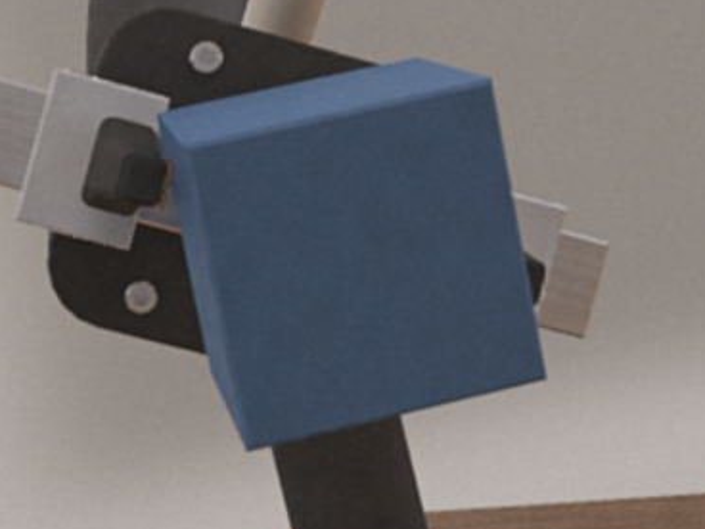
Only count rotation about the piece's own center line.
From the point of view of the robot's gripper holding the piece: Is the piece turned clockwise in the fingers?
yes
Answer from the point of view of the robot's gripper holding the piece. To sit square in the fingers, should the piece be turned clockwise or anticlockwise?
anticlockwise
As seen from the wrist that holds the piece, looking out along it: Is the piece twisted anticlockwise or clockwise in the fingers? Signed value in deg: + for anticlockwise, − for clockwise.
-27
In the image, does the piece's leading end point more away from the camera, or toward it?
toward
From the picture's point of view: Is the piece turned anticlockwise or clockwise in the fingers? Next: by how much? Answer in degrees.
anticlockwise, 27 degrees
